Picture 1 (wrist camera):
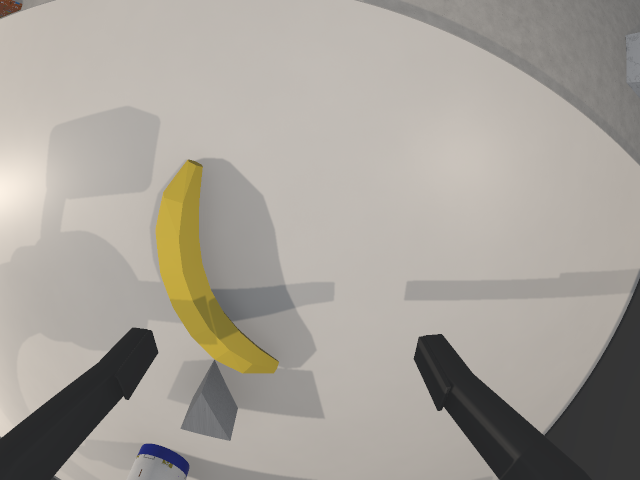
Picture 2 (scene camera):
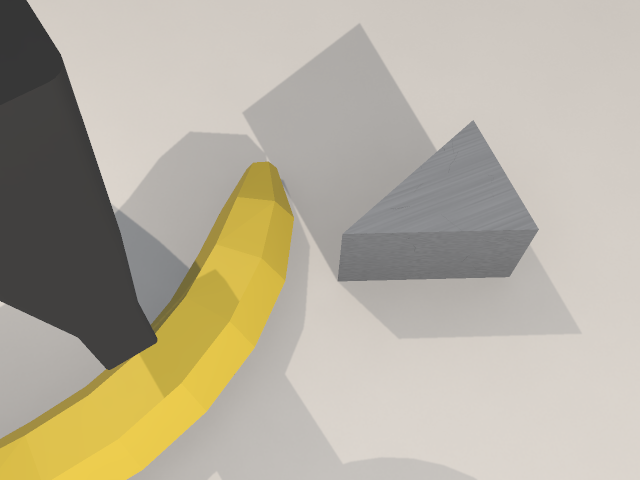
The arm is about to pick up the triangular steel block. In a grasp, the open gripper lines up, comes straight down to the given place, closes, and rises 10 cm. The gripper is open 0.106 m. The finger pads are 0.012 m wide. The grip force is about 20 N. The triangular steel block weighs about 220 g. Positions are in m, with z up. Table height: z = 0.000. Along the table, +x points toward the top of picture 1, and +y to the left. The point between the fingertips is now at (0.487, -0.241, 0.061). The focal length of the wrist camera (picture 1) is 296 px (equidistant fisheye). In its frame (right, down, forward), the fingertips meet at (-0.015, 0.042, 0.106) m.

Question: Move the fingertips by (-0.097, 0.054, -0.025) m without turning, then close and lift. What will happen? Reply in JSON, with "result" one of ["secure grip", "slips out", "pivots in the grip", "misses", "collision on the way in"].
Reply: {"result": "misses"}

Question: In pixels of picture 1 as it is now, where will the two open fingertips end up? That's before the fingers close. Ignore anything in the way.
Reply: (145, 421) and (293, 440)

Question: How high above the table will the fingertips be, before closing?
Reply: 0.036 m

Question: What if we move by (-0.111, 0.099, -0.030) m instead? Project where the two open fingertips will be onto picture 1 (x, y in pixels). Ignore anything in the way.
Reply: (108, 417) and (231, 442)

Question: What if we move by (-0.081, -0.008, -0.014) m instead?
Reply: (217, 433) and (395, 434)

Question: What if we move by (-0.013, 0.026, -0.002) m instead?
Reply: (119, 355) and (349, 374)

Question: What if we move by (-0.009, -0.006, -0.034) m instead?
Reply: (197, 318) and (404, 320)

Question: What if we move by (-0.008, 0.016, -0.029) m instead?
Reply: (156, 319) and (363, 327)

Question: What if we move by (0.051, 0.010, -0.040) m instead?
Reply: (156, 200) and (380, 200)
